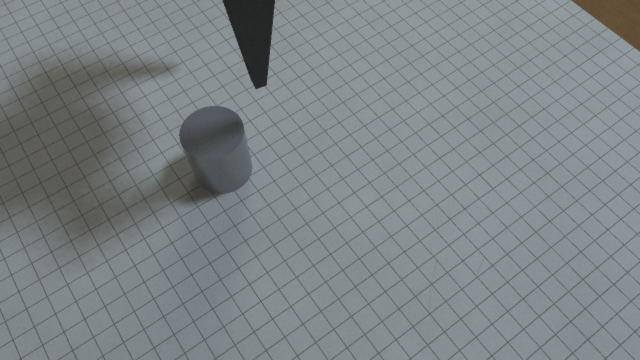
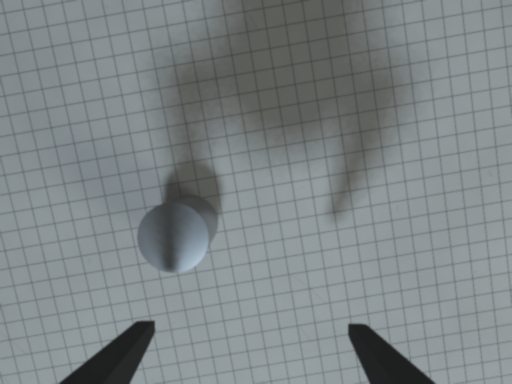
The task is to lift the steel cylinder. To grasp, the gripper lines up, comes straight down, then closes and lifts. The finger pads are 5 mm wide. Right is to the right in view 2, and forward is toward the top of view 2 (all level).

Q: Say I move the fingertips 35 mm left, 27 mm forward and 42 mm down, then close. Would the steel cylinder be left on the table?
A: No

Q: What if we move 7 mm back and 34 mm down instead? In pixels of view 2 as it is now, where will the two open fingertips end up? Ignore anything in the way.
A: (178, 302) and (325, 304)

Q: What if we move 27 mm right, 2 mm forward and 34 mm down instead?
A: (233, 284) and (381, 287)

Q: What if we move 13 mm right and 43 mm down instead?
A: (207, 281) and (346, 283)

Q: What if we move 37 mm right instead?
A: (254, 325) and (446, 328)

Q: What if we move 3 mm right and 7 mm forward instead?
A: (163, 307) and (357, 310)

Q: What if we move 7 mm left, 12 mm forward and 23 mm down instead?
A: (154, 272) and (316, 275)

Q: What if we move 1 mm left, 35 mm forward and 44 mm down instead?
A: (179, 213) and (321, 216)
